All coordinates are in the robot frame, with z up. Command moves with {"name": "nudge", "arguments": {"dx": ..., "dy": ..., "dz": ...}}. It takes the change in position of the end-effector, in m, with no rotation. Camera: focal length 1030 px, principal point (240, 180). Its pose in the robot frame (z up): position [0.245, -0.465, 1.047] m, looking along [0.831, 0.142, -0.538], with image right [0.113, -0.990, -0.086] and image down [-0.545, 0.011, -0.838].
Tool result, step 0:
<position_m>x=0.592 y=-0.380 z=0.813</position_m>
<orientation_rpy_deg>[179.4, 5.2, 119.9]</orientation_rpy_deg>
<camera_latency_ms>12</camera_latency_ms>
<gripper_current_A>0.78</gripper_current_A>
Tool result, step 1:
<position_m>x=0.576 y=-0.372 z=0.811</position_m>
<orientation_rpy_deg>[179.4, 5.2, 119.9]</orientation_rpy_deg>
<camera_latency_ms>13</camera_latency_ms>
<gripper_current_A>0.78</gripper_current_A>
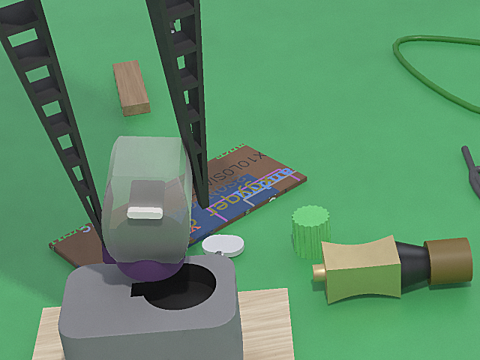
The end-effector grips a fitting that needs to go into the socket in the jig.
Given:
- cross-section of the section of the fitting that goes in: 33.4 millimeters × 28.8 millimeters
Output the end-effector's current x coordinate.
0.576 m
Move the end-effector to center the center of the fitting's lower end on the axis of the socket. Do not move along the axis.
{"name": "nudge", "arguments": {"dx": -0.009, "dy": -0.013, "dz": 0.000}}
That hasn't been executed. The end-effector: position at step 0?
x=0.592 y=-0.380 z=0.813
